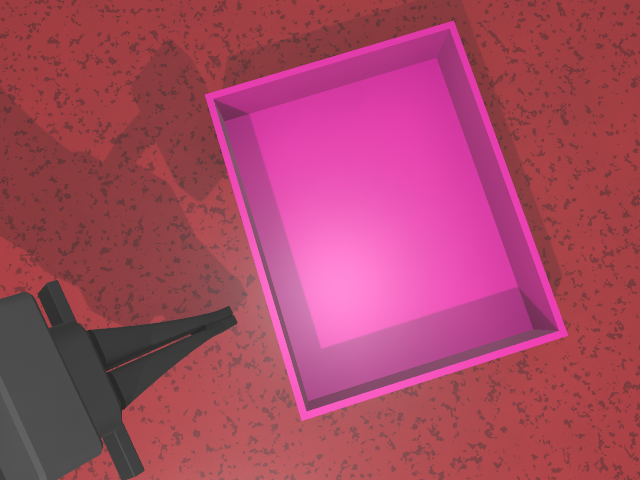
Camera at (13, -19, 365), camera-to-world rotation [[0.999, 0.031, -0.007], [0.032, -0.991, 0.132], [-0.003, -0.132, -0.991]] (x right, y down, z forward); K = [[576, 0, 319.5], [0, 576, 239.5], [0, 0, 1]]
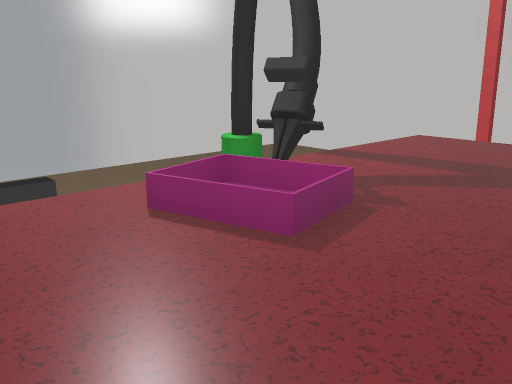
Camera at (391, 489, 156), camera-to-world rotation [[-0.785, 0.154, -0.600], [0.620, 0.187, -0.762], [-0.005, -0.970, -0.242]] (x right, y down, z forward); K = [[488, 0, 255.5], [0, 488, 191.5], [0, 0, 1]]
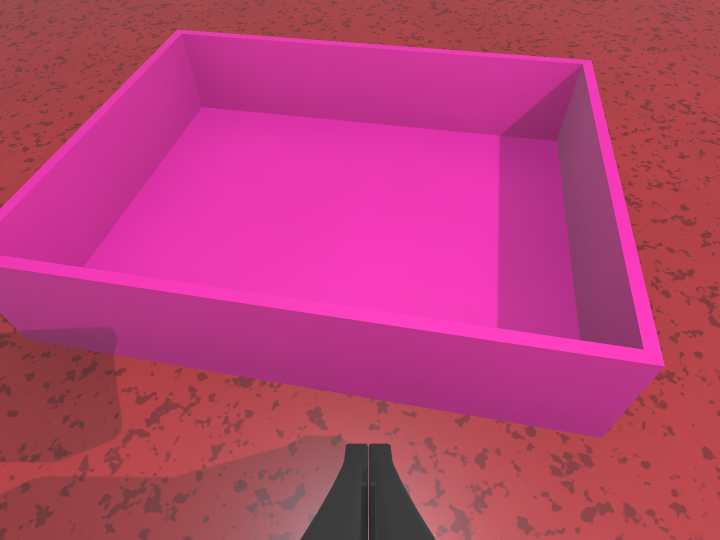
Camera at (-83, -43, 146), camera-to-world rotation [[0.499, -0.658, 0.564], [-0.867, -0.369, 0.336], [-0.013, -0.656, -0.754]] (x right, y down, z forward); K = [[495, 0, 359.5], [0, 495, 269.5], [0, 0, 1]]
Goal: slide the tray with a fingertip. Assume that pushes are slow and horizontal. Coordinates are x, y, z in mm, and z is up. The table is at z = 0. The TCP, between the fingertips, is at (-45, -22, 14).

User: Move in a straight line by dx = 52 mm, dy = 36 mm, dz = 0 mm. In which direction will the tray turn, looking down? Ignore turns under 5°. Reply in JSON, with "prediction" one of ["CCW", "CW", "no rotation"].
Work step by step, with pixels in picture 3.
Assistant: The push goes from (368, 476) to (351, 288).
In picture 3, it goes mostly up.
The center of mass is at (339, 200).
The push's line passes through the center of mass.
Pushing up, through the center of mass, slides it with almost no turn.
Answer: {"prediction": "no rotation"}
